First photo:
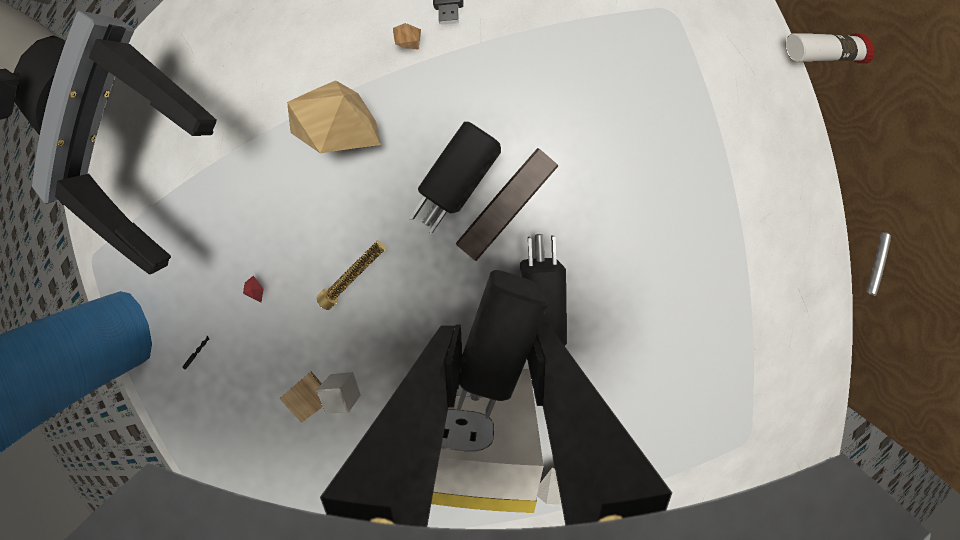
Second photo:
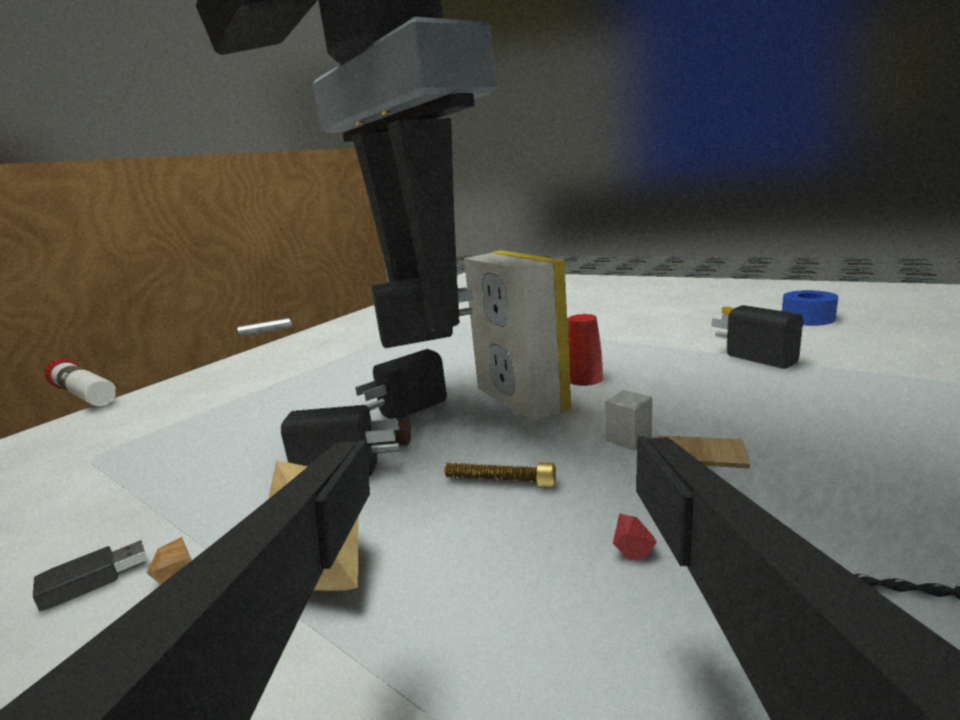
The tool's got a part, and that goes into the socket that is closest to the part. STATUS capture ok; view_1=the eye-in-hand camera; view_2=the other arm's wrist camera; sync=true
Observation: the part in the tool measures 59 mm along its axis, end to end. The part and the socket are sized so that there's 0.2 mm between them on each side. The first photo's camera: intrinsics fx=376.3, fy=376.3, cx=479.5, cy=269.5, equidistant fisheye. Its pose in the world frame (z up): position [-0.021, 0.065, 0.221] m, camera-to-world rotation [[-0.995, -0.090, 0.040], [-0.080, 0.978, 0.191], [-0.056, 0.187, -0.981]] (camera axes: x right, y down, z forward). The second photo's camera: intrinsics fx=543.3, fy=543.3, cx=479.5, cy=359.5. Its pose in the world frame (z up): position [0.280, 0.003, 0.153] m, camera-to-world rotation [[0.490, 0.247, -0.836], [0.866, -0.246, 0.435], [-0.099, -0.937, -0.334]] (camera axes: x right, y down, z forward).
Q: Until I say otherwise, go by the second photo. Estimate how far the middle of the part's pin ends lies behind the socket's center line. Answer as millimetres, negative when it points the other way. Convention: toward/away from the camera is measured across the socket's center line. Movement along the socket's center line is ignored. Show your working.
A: The second photo: tip at (470, 301), socket at (494, 299)
The first photo: tip at (473, 405), socket at (460, 428)
Let g be the gap along the axis, d the offset away from the second photo's camera, and s the offset downward in the second photo
s ≈ -2.3 mm
In the second photo it looks 15.2 mm out along the axis: 0.88 g + 0.48 d = 15.2
In the first photo it looks 5.0 mm across the axis (right is positive): 0.98 d - 0.2 s = 5.0
Solving: g = 14.7 mm, d = 4.6 mm
So: 4.6

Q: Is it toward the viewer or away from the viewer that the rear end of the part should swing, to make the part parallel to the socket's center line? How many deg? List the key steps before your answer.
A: If it were straight, the part would be seen about 64° from end-on
It's seen about 77° from end-on
Its rear end leans 77 - 64 = 13° away from the viewer, so its tip points toward the viewer
So: toward, 13°

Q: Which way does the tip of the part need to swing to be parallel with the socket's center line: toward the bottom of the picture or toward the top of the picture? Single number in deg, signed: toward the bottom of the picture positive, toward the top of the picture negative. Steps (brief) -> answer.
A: Tip at (470, 301)
50 mm back along its center line: (391, 314)
If it were straight, that would be at (396, 318)
The difference has a component of 4.8 px toward the top of the picture
At about 1.68 px/mm, that's 4.8 / 1.68 = 2.9 mm
Its rear end leans asin(2.9 / 50) = 3° that way, so its tip points toward the bottom of the picture
So: -3

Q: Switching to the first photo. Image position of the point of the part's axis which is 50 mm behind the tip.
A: (511, 304)

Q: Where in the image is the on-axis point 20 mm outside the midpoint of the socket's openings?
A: (463, 392)

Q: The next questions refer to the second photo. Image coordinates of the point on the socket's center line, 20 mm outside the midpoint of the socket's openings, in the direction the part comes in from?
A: (467, 306)

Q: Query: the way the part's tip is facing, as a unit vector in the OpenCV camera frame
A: [0.96, -0.19, 0.23]

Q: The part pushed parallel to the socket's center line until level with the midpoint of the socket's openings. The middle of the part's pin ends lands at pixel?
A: (490, 297)

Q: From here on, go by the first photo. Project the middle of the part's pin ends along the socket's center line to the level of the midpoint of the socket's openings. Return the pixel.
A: (471, 431)

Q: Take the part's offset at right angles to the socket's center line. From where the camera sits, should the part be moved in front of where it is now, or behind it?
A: behind
